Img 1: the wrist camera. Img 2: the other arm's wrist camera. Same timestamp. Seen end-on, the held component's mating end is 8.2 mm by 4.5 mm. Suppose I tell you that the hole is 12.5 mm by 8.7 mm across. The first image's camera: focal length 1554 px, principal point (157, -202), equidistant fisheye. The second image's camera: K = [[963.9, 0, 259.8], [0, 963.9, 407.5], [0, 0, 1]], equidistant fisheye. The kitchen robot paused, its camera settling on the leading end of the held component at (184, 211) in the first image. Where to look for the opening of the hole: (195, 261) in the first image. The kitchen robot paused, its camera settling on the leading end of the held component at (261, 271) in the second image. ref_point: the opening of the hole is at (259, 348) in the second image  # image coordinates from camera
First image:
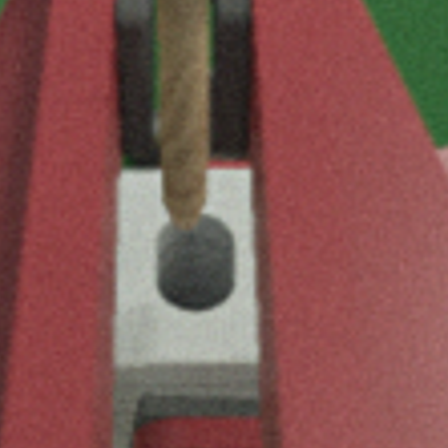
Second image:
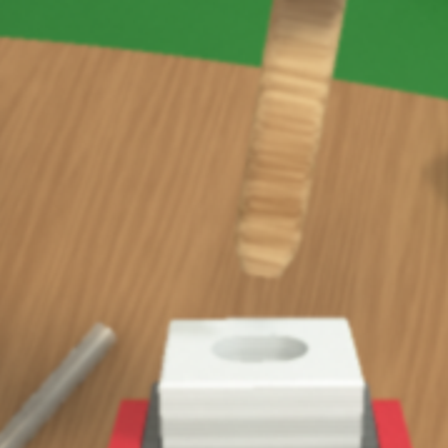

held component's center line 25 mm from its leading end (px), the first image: (183, 29)
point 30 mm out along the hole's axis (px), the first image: (194, 97)
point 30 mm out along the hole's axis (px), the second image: (259, 113)
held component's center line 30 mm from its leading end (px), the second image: (303, 32)
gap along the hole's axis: 9.9 mm
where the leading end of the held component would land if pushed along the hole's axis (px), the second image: (261, 344)
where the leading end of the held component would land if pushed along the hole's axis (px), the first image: (185, 260)
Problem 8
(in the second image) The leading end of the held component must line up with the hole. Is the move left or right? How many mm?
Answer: left, 0.2 mm
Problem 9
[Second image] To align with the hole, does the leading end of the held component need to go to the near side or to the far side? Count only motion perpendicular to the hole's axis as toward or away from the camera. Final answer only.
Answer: near side
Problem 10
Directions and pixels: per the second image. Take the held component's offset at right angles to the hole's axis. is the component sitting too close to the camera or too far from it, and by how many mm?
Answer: too far from the camera, 1.1 mm
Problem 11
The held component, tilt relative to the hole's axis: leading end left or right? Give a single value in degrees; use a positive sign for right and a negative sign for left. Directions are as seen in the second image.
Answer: -9
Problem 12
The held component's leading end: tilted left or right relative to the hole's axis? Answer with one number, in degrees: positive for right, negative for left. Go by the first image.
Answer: 0
